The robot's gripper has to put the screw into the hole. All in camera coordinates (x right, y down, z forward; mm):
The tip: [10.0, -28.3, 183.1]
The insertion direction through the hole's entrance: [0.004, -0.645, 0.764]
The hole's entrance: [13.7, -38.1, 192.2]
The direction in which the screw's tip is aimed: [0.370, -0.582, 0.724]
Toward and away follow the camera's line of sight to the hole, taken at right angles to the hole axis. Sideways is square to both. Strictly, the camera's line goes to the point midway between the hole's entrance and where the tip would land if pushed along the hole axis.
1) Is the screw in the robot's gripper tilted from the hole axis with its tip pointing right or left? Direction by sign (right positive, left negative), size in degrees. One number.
21
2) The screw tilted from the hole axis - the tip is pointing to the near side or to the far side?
Far side
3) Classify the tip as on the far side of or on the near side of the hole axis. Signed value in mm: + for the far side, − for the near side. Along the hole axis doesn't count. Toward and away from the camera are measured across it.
1.2
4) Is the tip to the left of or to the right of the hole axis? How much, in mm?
3.8 mm left
